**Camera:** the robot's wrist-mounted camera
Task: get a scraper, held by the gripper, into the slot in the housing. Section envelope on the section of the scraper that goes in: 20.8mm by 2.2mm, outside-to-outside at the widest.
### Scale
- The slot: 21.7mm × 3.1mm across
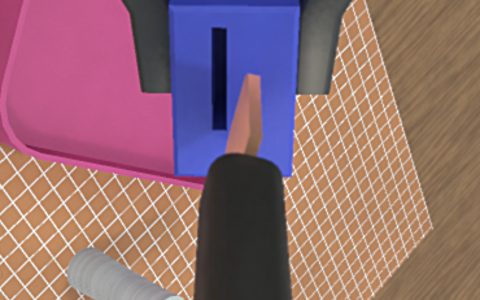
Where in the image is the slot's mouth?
[219, 80]
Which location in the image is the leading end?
[239, 105]
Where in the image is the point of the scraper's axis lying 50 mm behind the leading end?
[240, 248]
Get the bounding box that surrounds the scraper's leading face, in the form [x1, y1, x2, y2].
[229, 76, 250, 133]
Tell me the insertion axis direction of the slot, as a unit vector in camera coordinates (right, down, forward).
[0.03, -0.56, 0.83]
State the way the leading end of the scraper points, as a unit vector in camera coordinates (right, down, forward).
[0.01, -0.60, 0.80]
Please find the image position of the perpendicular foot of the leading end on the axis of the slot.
[218, 87]
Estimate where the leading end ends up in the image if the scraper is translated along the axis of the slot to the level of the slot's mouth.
[240, 98]
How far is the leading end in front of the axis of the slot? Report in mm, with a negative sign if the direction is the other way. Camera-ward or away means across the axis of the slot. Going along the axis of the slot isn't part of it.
-3.6
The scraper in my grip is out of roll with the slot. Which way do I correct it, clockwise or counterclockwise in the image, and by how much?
Counterclockwise, by 14°.
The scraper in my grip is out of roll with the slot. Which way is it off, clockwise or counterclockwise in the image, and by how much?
Clockwise, by 14°.
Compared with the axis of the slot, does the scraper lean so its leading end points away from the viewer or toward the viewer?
Toward
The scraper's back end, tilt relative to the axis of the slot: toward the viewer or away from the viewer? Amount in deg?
Away, 3°
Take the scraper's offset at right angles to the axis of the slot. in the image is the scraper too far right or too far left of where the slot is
too far right
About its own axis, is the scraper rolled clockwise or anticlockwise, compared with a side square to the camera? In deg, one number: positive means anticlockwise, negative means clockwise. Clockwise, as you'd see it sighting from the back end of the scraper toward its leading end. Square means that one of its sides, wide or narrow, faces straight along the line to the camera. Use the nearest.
-15
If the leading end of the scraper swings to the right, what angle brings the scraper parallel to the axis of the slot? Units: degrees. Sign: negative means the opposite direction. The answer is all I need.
+1
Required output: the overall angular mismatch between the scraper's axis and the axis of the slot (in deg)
3°
